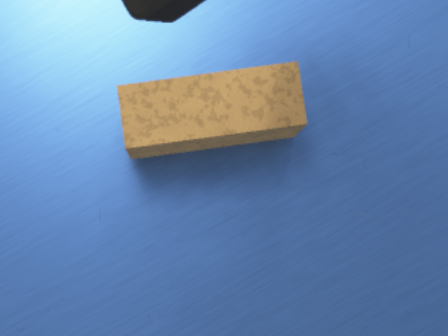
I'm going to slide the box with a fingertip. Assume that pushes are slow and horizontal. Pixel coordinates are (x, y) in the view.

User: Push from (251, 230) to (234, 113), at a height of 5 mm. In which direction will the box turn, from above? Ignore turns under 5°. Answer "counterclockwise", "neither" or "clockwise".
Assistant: counterclockwise
